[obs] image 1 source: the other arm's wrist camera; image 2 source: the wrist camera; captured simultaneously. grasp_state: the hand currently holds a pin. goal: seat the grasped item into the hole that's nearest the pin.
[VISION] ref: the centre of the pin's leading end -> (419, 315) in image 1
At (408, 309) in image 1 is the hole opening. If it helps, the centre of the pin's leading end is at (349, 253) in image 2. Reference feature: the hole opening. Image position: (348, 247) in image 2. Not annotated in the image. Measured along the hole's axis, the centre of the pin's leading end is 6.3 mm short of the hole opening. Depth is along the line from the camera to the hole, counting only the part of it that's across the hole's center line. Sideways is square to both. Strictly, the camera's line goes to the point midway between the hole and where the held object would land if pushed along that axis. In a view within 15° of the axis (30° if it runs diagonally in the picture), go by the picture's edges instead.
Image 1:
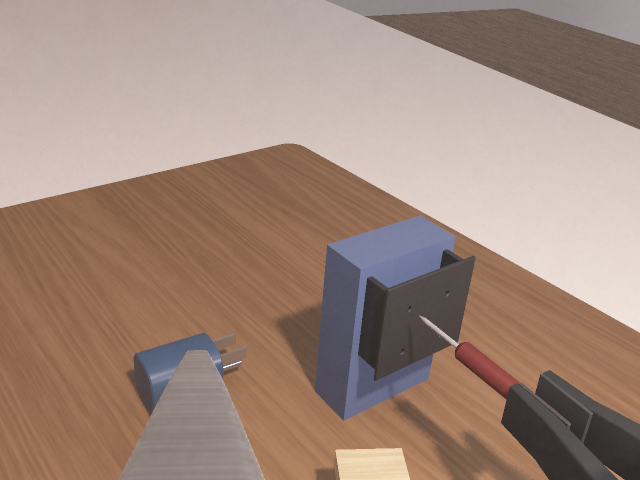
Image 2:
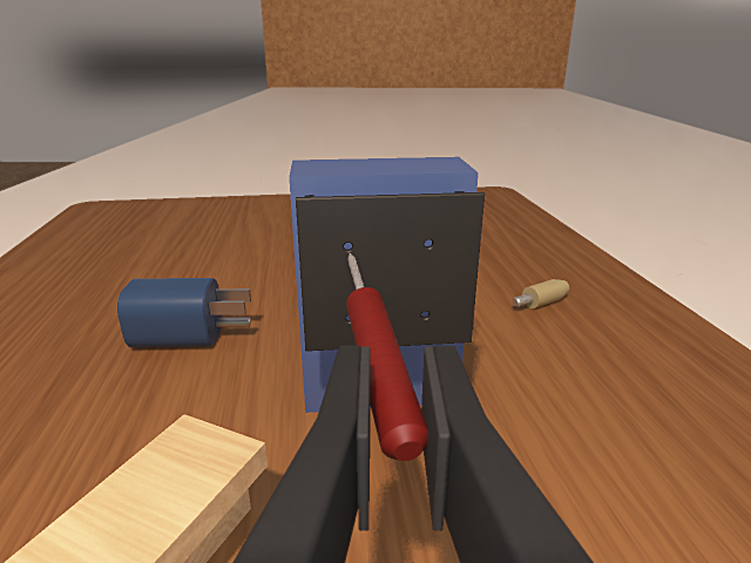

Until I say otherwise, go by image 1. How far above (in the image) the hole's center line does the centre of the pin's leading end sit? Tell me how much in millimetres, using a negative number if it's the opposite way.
0.4

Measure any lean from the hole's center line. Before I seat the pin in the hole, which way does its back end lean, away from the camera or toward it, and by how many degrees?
Away from the camera, by 8 degrees.

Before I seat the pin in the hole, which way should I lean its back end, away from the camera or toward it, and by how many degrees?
Toward the camera, by 8 degrees.
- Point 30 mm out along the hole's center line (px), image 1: (457, 345)
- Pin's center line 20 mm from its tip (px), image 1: (452, 342)
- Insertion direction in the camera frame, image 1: [-0.58, -0.43, 0.69]
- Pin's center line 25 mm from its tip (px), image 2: (364, 301)
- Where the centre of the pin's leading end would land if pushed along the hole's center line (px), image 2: (348, 245)
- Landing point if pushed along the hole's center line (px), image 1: (409, 308)
